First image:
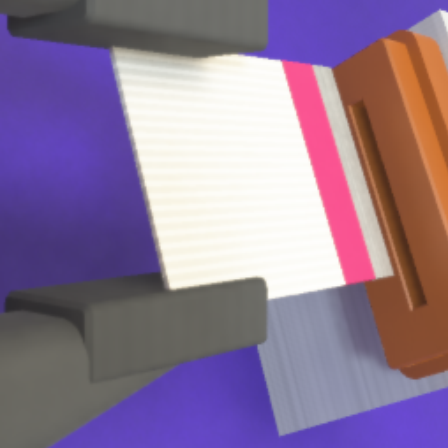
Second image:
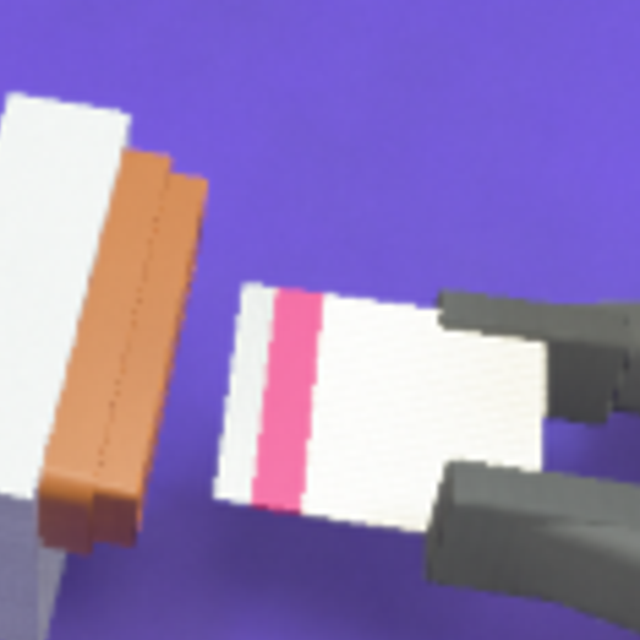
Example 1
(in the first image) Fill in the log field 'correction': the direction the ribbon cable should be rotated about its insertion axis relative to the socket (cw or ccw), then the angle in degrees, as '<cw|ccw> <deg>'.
ccw 2
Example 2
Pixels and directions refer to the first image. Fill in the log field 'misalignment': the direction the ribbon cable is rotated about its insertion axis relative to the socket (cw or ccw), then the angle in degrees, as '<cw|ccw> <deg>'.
cw 2
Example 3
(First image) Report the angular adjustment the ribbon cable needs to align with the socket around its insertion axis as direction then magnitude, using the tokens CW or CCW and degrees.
CCW 2
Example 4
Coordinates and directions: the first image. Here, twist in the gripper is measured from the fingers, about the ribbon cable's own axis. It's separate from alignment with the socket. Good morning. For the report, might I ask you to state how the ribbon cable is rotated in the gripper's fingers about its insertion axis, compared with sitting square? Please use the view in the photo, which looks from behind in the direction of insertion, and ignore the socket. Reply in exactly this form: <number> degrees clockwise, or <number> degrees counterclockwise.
21 degrees counterclockwise
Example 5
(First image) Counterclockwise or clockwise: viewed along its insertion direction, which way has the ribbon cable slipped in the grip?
It has slipped counterclockwise in the grip.
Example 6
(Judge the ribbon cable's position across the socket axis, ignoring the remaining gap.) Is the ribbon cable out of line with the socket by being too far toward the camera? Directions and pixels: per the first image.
Yes
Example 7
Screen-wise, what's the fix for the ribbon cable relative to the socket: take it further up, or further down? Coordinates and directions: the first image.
Take it further down on the screen.
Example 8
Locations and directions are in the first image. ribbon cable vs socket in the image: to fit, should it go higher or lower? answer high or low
low
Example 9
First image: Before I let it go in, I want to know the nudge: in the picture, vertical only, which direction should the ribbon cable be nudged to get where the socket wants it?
Down
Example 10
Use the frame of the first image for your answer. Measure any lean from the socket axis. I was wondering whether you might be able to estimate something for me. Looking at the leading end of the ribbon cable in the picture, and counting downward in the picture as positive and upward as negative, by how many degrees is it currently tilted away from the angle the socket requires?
-3°
